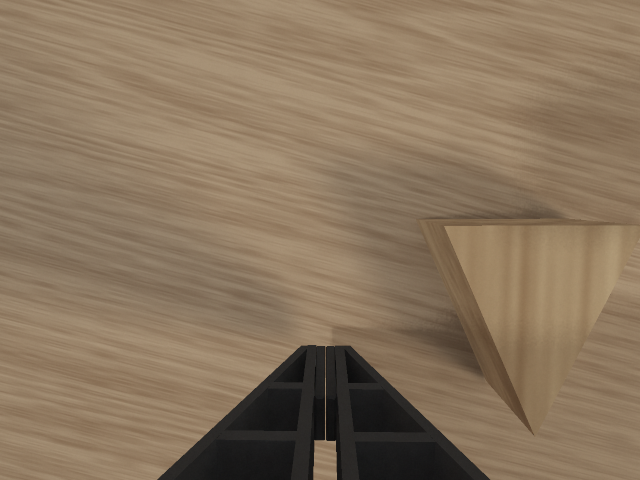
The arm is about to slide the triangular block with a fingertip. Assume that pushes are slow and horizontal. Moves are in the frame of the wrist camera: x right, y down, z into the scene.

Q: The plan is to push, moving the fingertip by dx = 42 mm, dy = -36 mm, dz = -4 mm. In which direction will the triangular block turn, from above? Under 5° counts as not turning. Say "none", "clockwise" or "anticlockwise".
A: clockwise

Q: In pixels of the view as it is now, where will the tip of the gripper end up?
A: [497, 224]

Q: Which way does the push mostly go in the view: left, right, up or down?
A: right

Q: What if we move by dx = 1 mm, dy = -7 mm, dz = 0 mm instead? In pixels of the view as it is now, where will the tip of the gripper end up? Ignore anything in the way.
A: [328, 335]

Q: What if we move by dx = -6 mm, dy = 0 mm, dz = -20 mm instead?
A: [300, 390]
